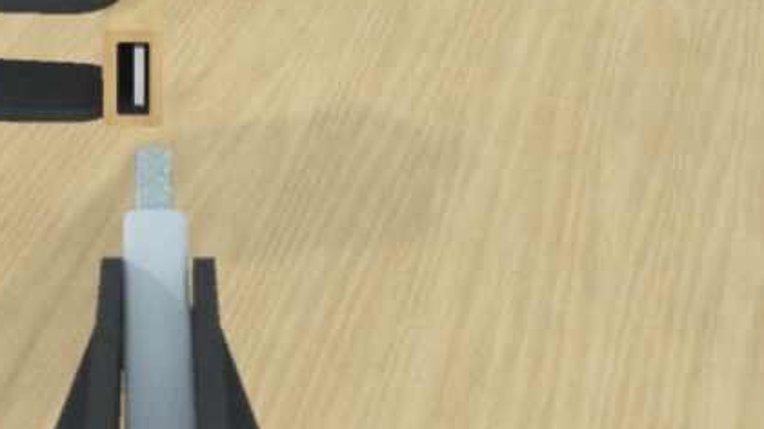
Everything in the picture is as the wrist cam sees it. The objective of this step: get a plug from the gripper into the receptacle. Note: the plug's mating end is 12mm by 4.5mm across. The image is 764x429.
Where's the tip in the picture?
(153, 183)
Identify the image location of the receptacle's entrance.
(133, 79)
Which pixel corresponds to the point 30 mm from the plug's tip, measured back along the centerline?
(157, 370)
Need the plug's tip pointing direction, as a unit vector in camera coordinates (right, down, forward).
[-0.05, -0.59, 0.80]
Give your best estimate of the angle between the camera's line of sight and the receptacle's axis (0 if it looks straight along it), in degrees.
29 degrees
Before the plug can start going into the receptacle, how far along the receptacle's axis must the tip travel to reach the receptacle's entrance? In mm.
29.4 mm
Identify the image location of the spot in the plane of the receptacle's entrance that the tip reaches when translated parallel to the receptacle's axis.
(154, 74)
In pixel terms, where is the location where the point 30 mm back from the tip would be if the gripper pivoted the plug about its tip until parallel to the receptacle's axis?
(150, 337)
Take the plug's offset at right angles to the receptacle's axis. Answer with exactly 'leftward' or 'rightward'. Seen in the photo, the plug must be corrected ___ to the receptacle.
leftward
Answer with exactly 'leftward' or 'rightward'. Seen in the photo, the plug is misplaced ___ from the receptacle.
rightward
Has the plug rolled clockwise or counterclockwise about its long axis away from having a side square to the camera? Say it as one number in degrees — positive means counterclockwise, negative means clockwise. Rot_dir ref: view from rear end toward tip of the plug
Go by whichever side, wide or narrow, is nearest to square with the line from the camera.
-1
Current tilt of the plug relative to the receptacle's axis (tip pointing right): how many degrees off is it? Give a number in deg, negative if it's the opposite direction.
-2
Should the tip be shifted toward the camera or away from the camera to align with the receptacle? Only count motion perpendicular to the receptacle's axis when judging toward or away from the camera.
away
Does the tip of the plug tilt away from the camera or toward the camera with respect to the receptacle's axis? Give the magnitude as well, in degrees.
toward, 9 degrees
